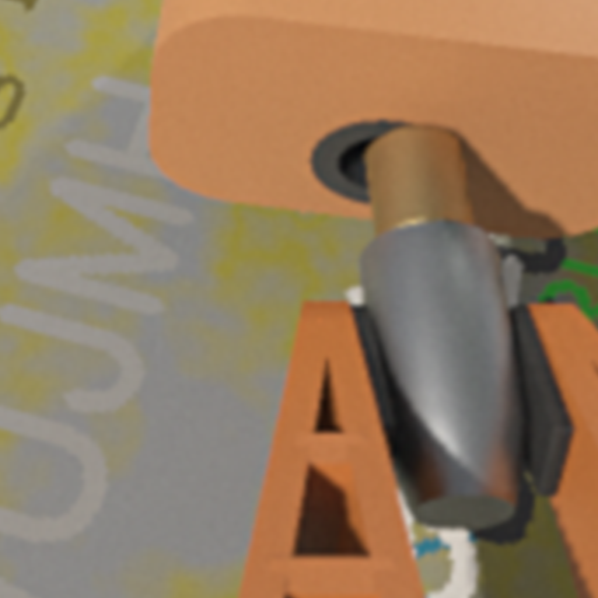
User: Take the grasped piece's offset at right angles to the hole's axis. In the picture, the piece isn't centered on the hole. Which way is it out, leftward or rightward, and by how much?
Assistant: Rightward, 2.8 mm

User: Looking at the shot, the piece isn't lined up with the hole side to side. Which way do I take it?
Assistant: Left

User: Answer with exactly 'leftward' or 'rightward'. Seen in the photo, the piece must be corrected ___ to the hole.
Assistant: leftward

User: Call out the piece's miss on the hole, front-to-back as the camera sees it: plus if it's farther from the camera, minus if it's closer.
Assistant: -4.9 mm

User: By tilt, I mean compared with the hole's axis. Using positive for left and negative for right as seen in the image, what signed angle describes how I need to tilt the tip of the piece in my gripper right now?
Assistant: -7°
